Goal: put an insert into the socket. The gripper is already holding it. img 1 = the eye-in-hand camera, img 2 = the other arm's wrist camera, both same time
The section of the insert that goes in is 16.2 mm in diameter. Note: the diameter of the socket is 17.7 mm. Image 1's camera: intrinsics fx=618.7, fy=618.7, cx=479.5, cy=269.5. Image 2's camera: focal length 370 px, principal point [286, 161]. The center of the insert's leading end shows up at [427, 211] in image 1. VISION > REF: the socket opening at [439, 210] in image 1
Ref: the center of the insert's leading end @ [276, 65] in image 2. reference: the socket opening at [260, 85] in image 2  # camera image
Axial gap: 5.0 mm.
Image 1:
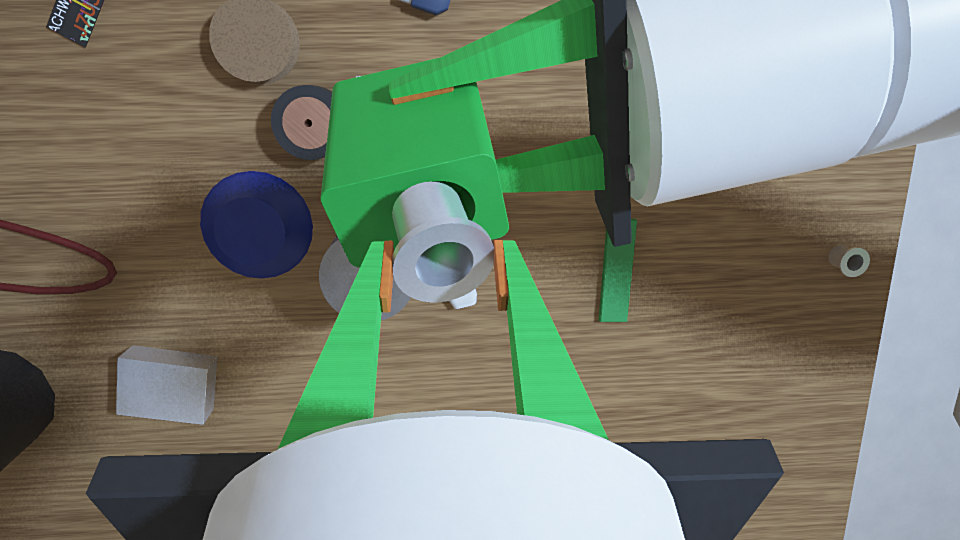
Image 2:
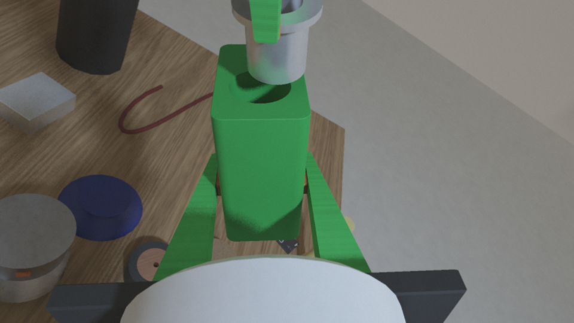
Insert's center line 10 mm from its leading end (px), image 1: [436, 238]
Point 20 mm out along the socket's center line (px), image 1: [445, 267]
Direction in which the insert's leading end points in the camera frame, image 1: [-0.26, -0.66, 0.71]
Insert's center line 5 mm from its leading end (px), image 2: [276, 50]
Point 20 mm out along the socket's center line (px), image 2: [258, 15]
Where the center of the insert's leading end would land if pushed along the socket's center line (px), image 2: [276, 81]
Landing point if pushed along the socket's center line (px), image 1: [425, 198]

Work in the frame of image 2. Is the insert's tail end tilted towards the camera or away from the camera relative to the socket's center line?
Towards

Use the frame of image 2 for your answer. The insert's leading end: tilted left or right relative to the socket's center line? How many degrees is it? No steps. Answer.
0.6 degrees right

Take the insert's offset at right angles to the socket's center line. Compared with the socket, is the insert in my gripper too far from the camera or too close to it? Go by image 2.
It's too far from the camera.

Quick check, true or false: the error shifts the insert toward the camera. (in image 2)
False
